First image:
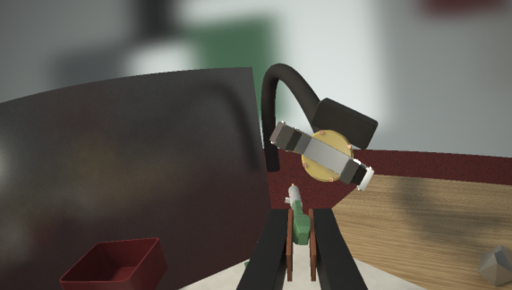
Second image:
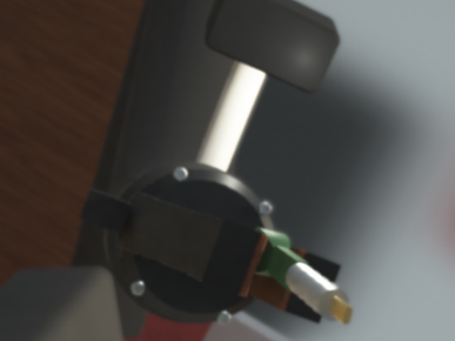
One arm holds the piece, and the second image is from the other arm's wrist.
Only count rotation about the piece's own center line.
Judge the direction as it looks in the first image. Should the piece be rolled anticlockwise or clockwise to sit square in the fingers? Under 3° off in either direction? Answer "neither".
Anticlockwise
